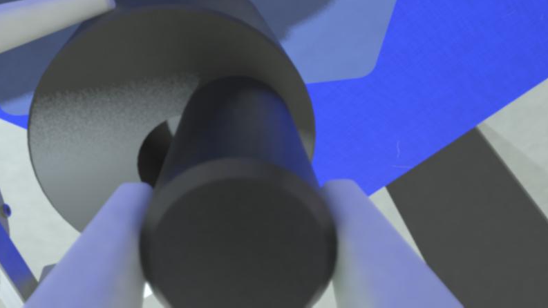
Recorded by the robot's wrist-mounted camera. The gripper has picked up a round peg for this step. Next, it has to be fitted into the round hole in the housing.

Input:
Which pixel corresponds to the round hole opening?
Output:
x=192, y=164
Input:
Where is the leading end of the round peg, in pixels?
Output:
x=236, y=128
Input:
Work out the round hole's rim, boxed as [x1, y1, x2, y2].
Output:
[136, 114, 246, 210]
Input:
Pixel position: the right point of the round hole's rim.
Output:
x=246, y=157
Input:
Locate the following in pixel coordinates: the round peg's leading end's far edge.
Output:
x=240, y=173
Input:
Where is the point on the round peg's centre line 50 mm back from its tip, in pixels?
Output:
x=237, y=220
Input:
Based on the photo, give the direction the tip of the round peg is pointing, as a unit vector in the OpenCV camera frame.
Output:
[0.01, -0.26, 0.96]
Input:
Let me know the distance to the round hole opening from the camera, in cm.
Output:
13.9 cm
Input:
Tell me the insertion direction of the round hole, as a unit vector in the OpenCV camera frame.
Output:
[-0.09, -0.39, 0.92]
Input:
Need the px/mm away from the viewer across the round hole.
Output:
3.2
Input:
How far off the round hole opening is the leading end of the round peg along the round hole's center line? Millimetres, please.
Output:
4.1 mm
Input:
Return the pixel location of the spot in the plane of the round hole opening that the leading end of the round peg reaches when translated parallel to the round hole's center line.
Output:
x=234, y=122
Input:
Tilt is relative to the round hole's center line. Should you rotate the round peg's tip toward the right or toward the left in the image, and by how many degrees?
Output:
Toward the left, 5°
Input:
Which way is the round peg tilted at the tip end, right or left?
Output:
Right
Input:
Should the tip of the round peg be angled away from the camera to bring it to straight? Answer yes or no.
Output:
no
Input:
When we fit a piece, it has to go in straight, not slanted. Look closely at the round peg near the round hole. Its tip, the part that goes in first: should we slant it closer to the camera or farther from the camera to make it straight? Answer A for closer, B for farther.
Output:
A
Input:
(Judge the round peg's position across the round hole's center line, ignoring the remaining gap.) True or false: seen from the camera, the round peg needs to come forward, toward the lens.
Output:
False
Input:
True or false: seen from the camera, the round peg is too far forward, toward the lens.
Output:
True
